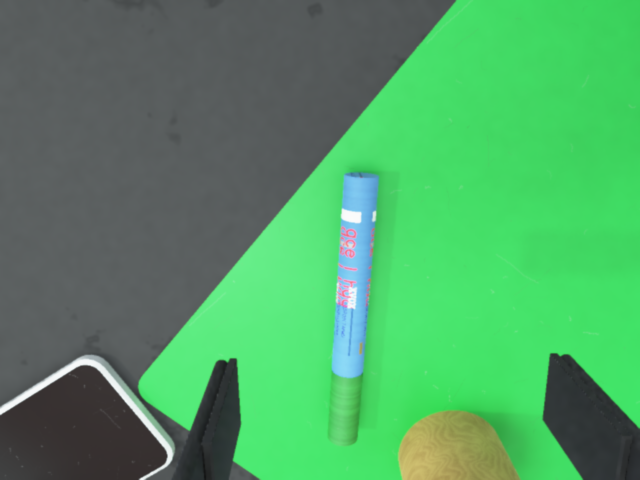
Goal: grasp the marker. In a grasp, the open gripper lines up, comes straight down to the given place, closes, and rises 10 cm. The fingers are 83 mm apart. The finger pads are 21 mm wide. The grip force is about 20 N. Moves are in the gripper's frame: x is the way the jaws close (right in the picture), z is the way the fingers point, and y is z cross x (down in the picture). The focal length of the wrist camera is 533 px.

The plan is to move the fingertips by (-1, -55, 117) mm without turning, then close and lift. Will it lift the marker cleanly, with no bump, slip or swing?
No.
